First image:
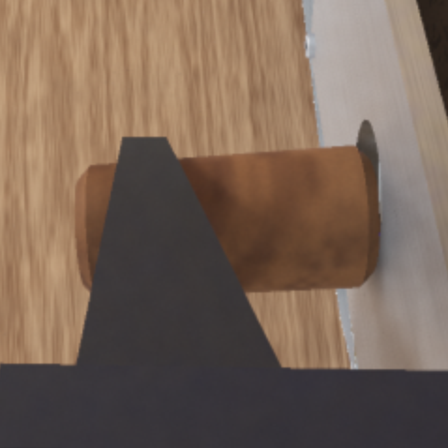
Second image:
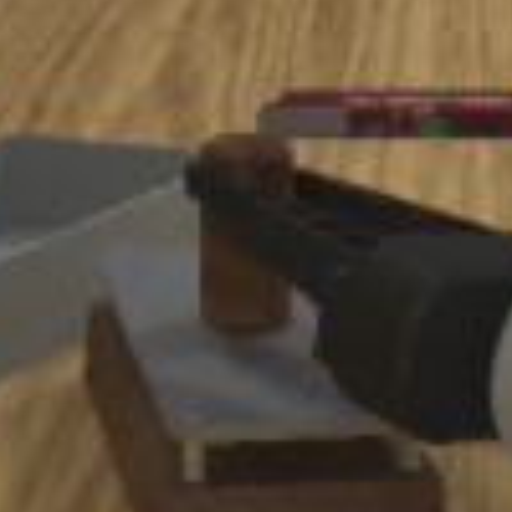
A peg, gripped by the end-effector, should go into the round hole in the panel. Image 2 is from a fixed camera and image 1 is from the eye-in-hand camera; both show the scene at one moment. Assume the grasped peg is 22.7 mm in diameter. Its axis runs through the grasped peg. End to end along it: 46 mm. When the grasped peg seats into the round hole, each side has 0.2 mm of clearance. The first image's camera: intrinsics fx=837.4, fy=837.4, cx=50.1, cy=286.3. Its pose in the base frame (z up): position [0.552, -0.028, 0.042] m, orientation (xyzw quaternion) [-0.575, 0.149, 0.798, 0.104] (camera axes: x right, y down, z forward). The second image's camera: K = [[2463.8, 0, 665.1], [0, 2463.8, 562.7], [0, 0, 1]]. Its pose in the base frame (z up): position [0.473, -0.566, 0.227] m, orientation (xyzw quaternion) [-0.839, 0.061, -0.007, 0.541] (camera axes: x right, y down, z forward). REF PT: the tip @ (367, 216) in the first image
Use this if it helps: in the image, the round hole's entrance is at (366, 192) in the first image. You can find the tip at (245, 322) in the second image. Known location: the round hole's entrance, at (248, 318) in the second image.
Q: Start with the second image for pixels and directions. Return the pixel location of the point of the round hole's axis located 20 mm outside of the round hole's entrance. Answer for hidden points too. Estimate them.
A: (248, 241)
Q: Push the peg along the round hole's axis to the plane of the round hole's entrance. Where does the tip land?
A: (245, 323)
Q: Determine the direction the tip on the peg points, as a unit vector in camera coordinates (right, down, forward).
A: [-0.08, 0.92, 0.38]
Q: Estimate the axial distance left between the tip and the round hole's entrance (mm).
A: 0
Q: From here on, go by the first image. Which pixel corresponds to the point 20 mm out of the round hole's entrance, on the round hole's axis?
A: (239, 200)
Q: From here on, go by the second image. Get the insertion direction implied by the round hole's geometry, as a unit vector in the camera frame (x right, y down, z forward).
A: [-0.07, 0.92, 0.38]
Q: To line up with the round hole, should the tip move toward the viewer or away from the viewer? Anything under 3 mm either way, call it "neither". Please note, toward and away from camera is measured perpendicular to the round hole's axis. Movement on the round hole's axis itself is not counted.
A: away
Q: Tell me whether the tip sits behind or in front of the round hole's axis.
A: in front
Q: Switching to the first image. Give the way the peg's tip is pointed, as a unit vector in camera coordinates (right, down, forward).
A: [0.98, -0.05, -0.18]
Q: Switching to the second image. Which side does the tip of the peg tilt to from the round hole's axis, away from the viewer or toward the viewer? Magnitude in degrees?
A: 0 deg
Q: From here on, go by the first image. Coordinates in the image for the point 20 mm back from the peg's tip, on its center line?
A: (239, 223)
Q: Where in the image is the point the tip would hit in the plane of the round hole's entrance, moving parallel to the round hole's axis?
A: (369, 216)
